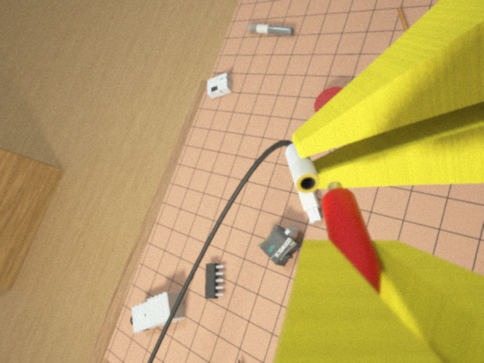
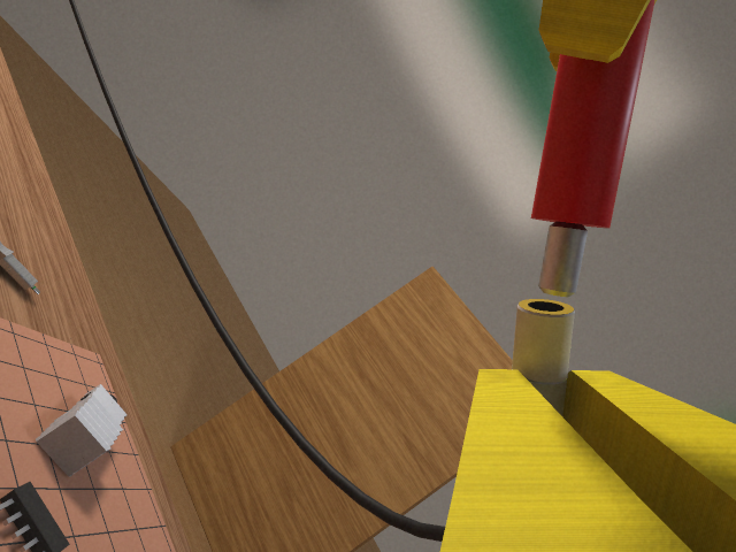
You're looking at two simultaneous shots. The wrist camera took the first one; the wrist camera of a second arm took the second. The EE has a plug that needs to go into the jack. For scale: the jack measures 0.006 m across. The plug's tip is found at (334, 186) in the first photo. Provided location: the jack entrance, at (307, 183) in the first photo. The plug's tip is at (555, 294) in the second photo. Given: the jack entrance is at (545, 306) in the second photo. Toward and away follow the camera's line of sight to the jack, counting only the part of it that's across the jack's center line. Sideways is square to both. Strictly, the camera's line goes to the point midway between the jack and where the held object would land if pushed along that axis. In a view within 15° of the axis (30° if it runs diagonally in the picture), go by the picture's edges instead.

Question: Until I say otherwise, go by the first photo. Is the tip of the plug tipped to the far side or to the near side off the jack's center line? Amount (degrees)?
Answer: far side, 8°

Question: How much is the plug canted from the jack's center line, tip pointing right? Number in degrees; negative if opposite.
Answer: 6

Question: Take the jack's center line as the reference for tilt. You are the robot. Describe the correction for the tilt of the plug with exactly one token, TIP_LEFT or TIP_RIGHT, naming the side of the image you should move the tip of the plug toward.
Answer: TIP_LEFT
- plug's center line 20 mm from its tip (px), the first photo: (343, 217)
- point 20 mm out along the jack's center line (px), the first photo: (320, 216)
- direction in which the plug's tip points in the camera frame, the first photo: [0.12, -0.46, 0.88]
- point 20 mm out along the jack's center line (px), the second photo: (557, 189)
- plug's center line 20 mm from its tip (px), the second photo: (580, 162)
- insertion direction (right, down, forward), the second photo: [-0.01, 0.97, 0.24]
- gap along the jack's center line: 5 mm
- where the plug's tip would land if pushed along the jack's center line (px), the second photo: (552, 322)
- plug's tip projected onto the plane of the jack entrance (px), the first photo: (331, 179)
